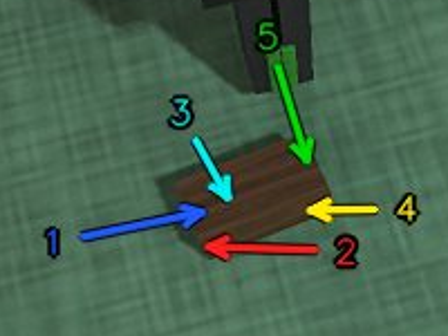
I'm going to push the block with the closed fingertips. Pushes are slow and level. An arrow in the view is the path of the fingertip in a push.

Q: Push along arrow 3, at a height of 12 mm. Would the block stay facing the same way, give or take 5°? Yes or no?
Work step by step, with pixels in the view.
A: The push goes from (195, 140) to (227, 197).
In the view, it goes mostly down.
The center of mass is at (255, 197). Projected to the push's height, it's at (254, 193).
The push's line passes left of the center of mass.
Pushing down, left of the center of mass, turns it counterclockwise.
Answer: No
